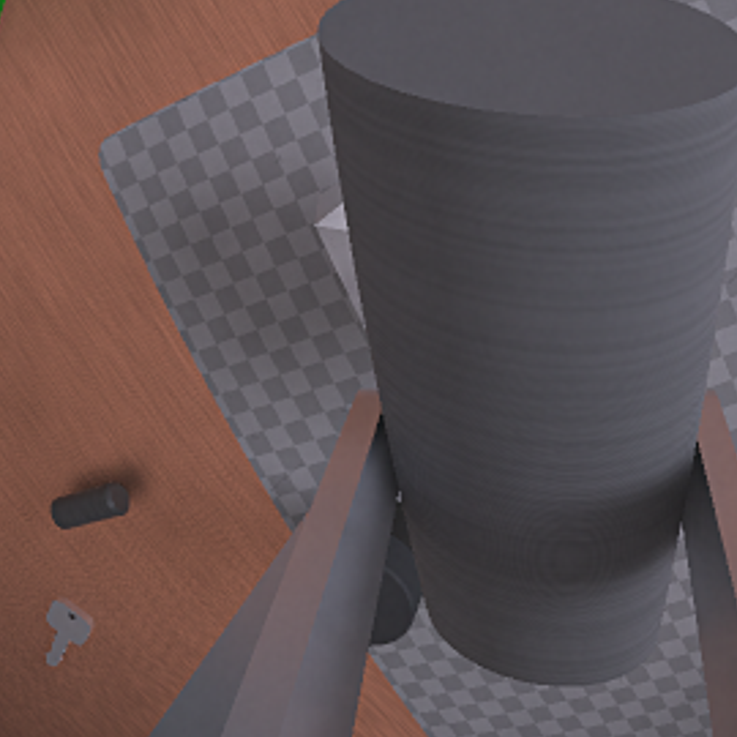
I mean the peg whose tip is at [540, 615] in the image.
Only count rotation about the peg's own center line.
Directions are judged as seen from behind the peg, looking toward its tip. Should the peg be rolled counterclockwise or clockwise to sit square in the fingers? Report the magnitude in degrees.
Counterclockwise, 15°
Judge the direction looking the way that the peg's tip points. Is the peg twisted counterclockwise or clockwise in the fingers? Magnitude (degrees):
Clockwise, 15°
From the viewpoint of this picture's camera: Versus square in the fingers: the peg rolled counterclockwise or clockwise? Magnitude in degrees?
Clockwise, 15°
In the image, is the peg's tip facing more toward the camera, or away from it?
Away
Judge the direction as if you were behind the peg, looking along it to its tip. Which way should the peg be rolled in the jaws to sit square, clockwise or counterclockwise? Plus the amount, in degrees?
Counterclockwise, 15°
